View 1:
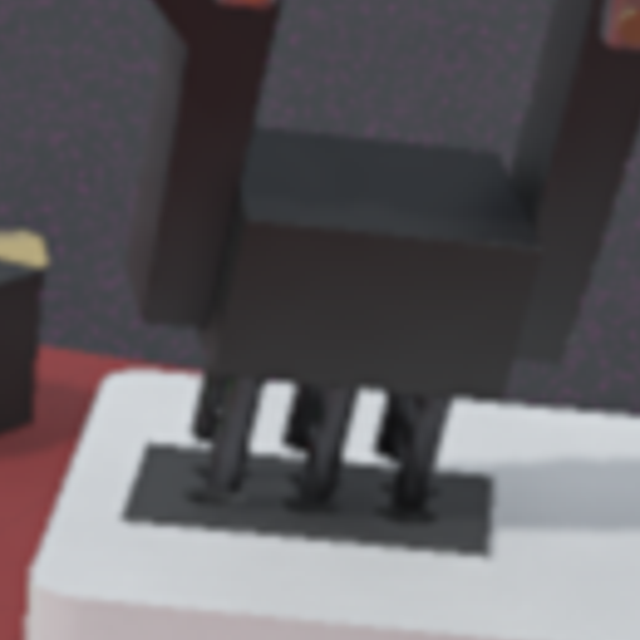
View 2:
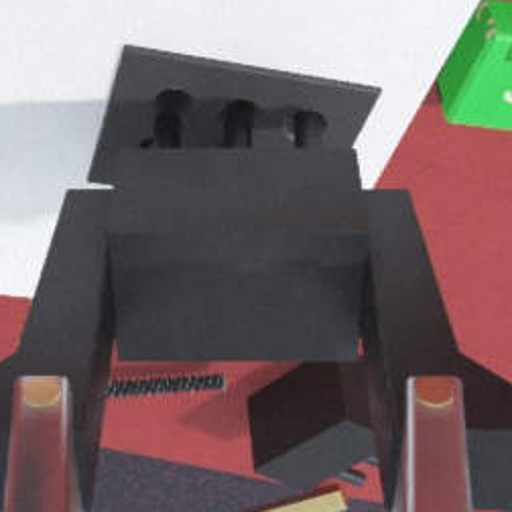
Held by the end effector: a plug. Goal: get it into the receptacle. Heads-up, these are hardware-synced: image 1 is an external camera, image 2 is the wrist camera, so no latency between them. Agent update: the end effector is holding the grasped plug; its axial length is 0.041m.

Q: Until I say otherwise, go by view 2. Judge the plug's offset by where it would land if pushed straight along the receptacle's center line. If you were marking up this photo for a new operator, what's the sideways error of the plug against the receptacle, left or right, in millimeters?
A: Right, 1.1 mm
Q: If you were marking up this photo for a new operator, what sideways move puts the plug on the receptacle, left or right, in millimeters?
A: Left, 1.1 mm
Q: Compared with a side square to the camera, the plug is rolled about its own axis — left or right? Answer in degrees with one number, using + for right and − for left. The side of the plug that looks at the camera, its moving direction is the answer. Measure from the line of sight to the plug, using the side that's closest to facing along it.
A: 0
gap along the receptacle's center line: 3.2 mm
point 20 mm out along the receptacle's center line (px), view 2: (239, 226)
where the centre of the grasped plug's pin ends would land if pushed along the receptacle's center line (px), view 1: (304, 493)
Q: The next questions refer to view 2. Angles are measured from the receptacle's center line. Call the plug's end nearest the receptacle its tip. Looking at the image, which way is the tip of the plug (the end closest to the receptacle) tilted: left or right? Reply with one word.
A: right
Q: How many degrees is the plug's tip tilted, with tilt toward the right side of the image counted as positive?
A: 3°
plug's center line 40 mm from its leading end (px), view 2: (237, 296)
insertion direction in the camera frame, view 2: [-0.08, -0.78, 0.62]
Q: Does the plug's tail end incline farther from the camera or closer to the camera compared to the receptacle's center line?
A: closer
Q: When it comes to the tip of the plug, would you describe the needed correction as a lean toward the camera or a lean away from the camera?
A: Toward
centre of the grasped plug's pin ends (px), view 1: (306, 468)
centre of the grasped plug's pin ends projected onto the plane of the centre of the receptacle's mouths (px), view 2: (236, 138)
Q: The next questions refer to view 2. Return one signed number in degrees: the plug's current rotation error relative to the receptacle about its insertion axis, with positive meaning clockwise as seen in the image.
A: -16
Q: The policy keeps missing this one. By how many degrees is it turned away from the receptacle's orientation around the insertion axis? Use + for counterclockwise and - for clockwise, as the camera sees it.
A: 16°
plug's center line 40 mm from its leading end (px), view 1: (375, 189)
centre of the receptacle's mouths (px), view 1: (312, 492)
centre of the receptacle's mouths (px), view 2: (230, 139)
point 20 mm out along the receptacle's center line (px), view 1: (325, 339)
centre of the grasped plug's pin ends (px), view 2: (237, 151)
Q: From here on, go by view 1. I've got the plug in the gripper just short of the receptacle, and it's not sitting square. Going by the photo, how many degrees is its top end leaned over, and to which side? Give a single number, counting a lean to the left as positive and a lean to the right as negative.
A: -8°
